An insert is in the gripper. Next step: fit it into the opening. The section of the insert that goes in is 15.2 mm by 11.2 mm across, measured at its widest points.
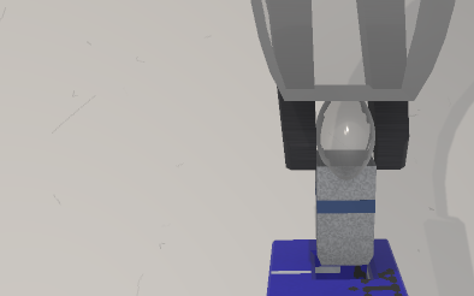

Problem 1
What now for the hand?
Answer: It's lined up and straight, so slide it straight in.
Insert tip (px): [342, 254]
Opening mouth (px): [342, 263]
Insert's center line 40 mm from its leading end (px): [346, 48]
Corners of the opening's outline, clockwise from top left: [314, 251], [367, 250], [374, 277], [315, 278]
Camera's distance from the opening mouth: 14.2 cm
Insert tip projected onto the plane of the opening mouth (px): [342, 263]
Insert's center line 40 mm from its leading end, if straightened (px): [345, 48]
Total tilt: 0.2 deg
